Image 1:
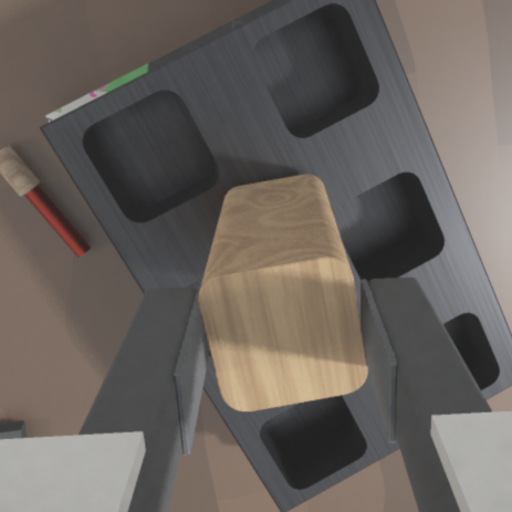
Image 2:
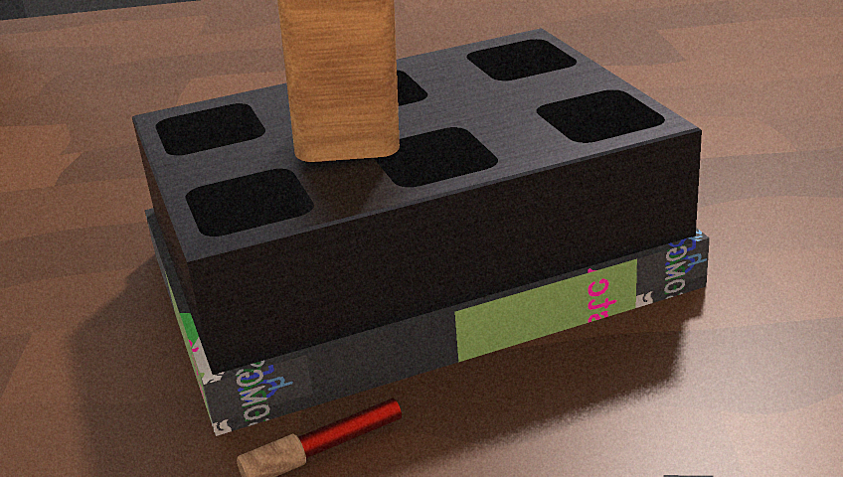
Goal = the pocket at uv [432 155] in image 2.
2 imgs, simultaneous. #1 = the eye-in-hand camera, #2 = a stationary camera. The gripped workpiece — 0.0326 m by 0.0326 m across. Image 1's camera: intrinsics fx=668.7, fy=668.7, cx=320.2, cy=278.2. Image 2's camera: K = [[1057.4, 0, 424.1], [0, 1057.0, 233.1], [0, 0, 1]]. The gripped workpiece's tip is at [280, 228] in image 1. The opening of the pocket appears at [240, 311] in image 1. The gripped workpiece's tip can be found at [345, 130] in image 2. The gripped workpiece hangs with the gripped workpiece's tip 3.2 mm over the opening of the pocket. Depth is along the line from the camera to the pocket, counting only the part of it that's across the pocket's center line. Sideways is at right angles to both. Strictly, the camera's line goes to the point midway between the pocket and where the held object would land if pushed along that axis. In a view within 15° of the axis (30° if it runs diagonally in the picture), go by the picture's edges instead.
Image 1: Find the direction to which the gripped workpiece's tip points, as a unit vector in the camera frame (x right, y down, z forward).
[-0.07, -0.36, 0.93]
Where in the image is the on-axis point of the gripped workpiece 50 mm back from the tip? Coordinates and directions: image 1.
[283, 284]
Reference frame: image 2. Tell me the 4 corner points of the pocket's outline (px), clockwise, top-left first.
[364, 147], [461, 124], [504, 164], [400, 190]
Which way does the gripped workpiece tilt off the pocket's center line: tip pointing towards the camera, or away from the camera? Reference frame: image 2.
away
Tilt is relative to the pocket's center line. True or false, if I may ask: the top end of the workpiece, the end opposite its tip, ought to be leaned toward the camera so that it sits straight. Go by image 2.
False
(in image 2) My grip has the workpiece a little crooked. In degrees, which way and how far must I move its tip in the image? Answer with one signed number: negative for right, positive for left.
-2.9°
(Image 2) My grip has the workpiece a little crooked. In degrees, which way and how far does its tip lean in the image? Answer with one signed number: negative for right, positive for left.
2.9°
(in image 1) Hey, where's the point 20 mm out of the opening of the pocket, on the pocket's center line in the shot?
[247, 332]
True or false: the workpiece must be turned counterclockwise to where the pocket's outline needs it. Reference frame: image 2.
True
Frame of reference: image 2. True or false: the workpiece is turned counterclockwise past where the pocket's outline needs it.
False
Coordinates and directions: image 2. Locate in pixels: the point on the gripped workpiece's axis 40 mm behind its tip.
[337, 17]
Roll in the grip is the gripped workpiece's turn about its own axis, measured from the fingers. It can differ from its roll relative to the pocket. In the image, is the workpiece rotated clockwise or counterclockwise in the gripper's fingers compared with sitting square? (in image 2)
counterclockwise
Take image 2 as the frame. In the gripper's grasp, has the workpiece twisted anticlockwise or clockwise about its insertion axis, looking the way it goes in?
Anticlockwise
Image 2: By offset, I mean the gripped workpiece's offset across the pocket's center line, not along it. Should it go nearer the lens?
Yes
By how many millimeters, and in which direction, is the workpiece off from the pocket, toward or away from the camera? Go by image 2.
17.8 mm away from the camera
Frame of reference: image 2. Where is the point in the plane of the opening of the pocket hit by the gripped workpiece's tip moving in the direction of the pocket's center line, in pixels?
[346, 139]
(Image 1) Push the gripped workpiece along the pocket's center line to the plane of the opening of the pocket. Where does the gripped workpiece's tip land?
[279, 226]
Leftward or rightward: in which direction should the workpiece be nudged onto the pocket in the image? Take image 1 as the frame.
Leftward
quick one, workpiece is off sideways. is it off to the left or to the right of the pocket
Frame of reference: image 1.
to the right
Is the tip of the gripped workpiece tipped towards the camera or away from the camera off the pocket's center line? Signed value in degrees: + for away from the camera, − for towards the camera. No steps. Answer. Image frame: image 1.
-0.7
